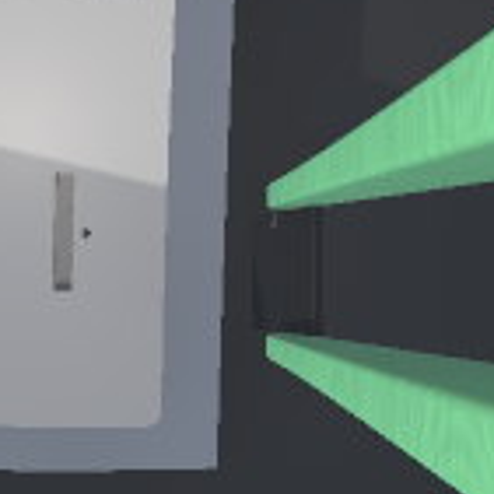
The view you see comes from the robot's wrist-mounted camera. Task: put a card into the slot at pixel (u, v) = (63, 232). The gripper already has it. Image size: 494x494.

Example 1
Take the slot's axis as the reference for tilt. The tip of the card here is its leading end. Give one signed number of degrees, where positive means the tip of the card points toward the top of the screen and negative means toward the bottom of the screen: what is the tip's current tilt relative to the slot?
-8.0

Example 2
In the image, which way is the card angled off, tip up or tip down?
Tip down

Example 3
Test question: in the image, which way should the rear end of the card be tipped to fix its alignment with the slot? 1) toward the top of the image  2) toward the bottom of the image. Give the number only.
2

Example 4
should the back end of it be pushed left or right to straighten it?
left

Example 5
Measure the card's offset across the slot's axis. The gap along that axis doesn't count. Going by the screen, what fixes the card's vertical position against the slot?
Bring it higher

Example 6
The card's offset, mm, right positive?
41.6 mm

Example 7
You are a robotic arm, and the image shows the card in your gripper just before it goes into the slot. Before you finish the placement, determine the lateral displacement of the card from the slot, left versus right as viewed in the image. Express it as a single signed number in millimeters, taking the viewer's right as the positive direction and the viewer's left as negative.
+41.6 mm
